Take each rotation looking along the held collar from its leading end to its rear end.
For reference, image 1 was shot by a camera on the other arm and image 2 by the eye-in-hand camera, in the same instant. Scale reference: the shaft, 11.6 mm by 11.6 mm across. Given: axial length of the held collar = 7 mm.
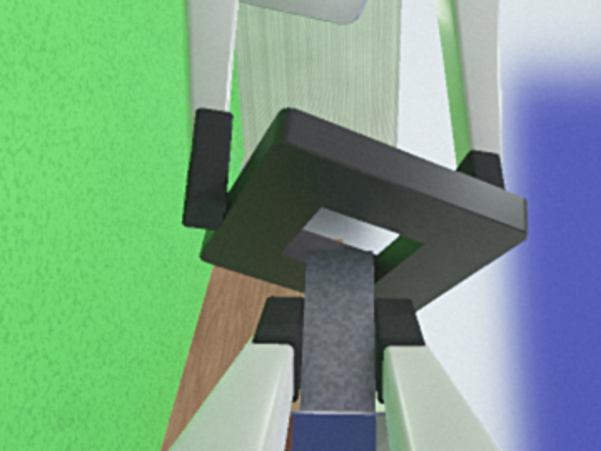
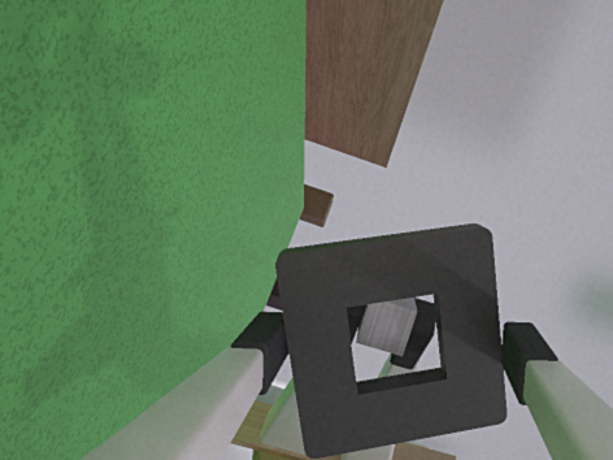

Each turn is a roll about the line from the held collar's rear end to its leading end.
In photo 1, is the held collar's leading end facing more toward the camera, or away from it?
toward

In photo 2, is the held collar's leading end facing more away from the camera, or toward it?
away

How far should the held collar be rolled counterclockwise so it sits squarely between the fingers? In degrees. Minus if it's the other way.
9
